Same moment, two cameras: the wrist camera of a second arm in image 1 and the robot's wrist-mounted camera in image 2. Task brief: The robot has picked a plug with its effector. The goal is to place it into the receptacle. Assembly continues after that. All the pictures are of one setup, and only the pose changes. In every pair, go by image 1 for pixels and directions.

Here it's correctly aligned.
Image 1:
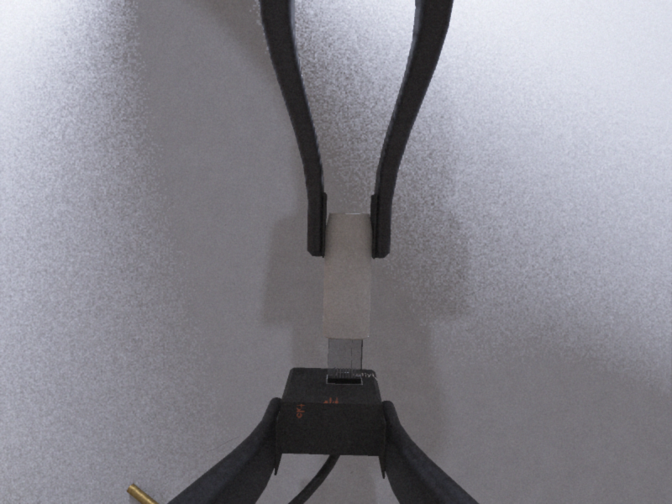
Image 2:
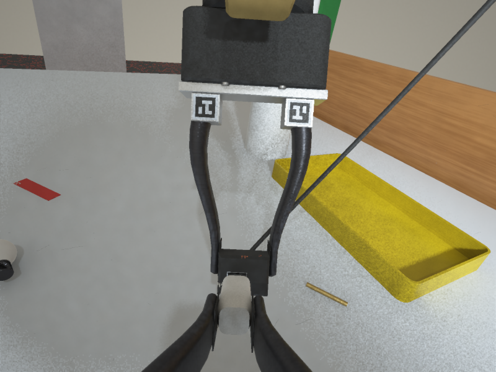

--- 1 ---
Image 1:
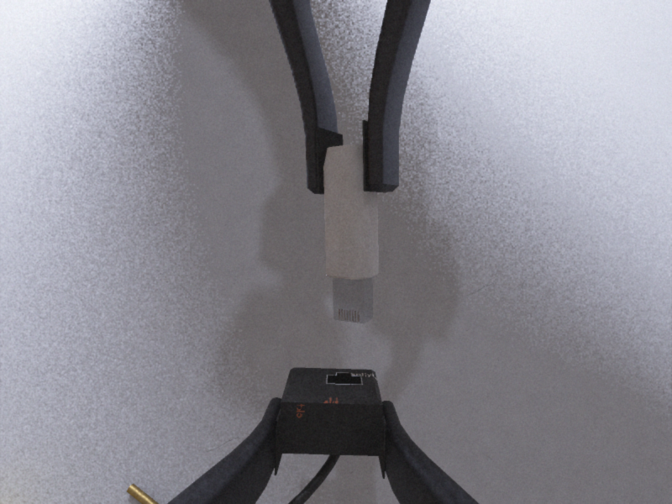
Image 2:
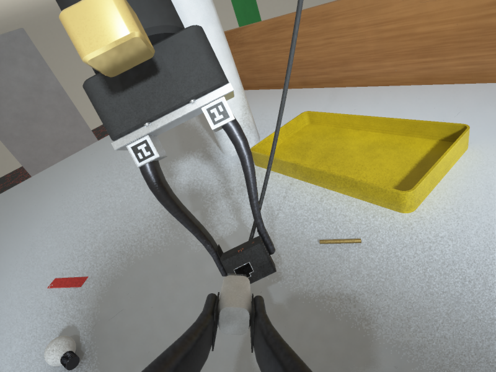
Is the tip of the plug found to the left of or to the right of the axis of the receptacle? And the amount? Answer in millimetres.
2.5 mm right

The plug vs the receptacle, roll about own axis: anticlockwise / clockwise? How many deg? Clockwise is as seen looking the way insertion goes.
29° clockwise

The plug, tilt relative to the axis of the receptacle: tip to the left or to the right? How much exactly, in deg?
3° right
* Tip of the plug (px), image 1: (353, 319)
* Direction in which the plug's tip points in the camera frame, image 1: [0.02, 0.99, 0.11]

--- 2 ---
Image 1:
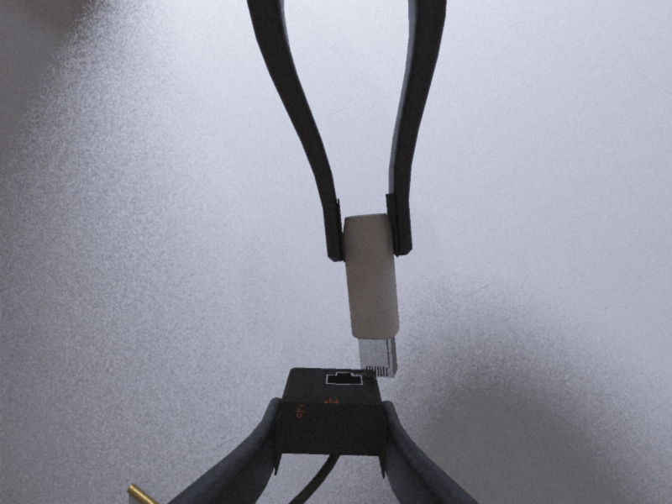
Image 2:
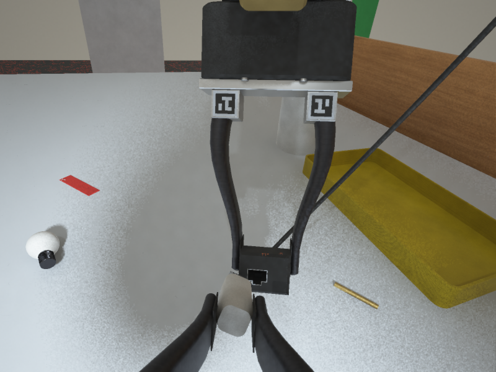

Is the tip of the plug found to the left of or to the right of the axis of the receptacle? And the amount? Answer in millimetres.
12.4 mm right

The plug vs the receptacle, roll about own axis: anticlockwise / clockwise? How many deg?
20° clockwise

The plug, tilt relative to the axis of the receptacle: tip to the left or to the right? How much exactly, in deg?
7° right

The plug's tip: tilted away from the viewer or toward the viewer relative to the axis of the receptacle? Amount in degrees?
2° away
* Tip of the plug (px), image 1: (379, 373)
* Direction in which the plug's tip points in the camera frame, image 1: [0.10, 0.99, 0.13]
